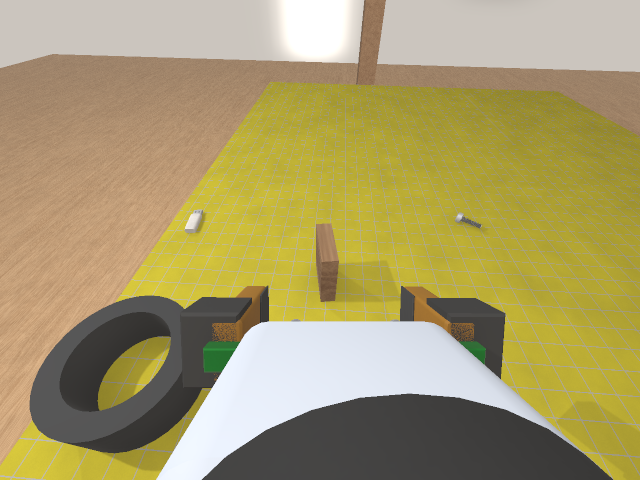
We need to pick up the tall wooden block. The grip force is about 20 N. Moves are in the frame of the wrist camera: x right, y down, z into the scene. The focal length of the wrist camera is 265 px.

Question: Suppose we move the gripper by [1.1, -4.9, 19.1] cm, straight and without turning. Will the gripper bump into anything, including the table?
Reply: Yes.

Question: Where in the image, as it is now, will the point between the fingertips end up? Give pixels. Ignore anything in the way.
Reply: [334, 230]

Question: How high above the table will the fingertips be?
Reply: 3.2 cm

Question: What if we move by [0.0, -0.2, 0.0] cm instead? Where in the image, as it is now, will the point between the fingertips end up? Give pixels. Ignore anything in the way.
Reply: [334, 303]

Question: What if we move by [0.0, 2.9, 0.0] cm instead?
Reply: [334, 360]

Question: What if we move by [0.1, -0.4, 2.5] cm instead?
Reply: [334, 291]

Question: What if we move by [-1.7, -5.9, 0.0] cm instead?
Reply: [303, 199]

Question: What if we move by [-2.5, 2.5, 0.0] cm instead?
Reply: [290, 352]

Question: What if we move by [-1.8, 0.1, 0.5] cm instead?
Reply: [302, 306]

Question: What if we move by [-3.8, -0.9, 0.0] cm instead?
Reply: [266, 290]

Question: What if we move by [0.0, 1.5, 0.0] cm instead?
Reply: [334, 334]
